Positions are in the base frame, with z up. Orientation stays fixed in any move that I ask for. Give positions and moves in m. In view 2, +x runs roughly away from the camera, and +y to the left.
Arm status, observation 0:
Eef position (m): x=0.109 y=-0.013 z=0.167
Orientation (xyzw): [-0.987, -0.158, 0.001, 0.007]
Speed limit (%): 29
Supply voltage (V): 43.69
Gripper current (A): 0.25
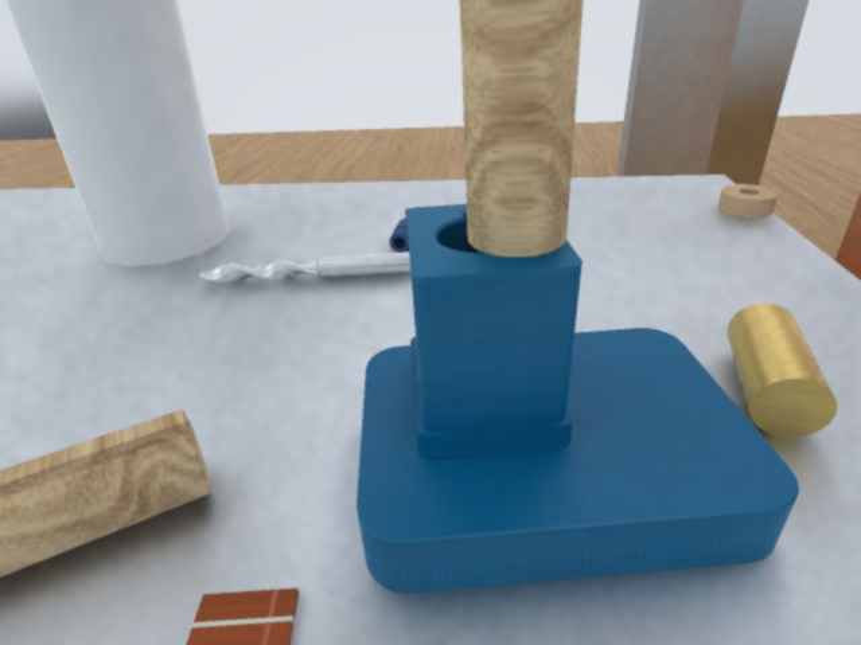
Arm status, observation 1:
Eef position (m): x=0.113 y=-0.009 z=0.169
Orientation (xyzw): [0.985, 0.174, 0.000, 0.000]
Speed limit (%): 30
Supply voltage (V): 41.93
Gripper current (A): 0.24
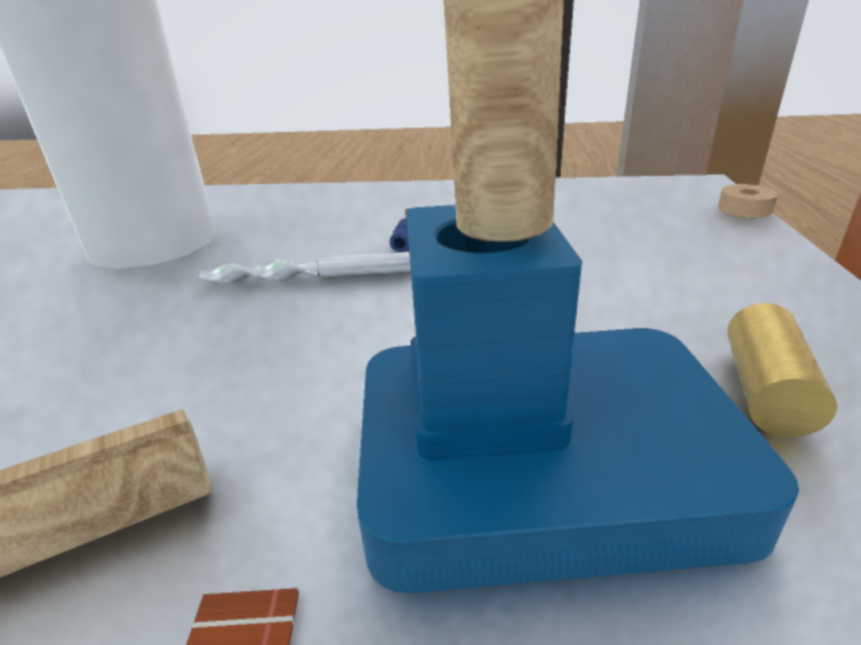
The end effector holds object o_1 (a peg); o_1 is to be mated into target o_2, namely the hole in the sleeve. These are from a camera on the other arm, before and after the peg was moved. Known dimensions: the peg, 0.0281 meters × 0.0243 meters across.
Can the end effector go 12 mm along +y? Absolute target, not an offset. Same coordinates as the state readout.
x=0.113 y=0.003 z=0.169

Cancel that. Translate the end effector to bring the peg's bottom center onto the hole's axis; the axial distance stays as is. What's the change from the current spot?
x=0.003 y=0.005 z=0.000

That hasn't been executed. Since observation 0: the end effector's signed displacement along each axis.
x=0.004 y=0.004 z=0.002

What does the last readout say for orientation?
[0.985, 0.174, 0.000, 0.000]
